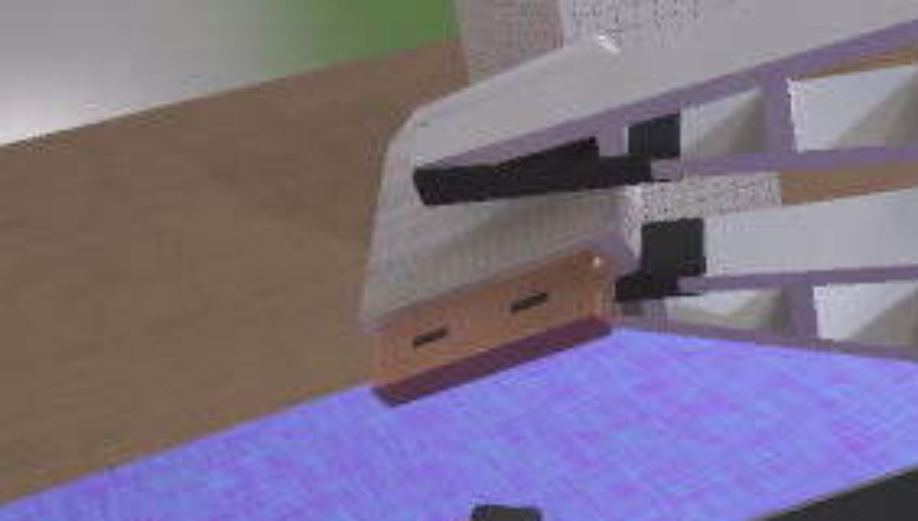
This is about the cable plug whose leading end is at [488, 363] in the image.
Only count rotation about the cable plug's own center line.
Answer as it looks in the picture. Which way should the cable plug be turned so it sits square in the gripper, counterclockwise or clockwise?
Clockwise
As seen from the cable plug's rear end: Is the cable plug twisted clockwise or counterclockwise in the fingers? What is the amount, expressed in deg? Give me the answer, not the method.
Clockwise, 20°
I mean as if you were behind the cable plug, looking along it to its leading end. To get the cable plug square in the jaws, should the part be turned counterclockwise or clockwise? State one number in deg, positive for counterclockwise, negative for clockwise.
20
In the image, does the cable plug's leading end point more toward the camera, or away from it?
Toward
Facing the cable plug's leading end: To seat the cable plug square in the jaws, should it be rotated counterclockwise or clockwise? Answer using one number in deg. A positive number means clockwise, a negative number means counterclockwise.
20
